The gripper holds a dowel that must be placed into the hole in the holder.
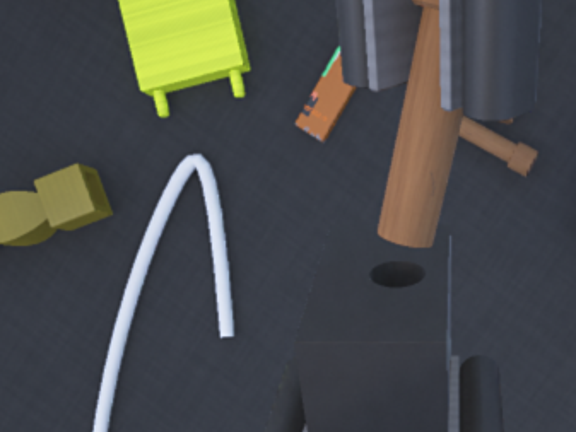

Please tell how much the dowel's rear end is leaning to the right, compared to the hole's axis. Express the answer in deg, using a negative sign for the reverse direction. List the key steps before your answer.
Leading end at (405, 238)
20 mm back along its center line: (434, 107)
If it were straight, that would be at (399, 108)
The difference has a component of 35.8 px to the right
At about 6.93 px/mm, that's 35.8 / 6.93 = 5.2 mm
Its rear end leans asin(5.2 / 20) = 15° that way, so its leading end points to the left
=> 15
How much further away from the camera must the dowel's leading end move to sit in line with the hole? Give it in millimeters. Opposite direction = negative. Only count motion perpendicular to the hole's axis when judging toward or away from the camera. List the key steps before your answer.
Leading end at (405, 238), hole at (397, 273)
Gap along the axis ≈ 9.7 mm
Pushed straight in, it lands at (407, 292)
Its miss has a component of 18.8 px nearer to the camera
Scale that way ≈ 2.89 px/mm
Offset = 18.8 / 2.89 = 6.5 mm
=> 6.5
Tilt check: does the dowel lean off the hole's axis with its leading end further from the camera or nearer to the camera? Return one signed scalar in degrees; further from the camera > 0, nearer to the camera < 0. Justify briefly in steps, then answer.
If it were straight, the dowel would be seen about 64° from end-on
It's seen about 76° from end-on
Its rear end leans 76 - 64 = 12° further from the camera, so its leading end points nearer to the camera
=> -12
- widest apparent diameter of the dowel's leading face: 56 px
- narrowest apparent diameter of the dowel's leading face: 14 px
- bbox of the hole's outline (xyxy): [369, 260, 425, 287]
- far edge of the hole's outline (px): (397, 260)
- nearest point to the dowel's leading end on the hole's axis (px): (394, 221)
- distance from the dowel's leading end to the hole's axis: 6.7 mm
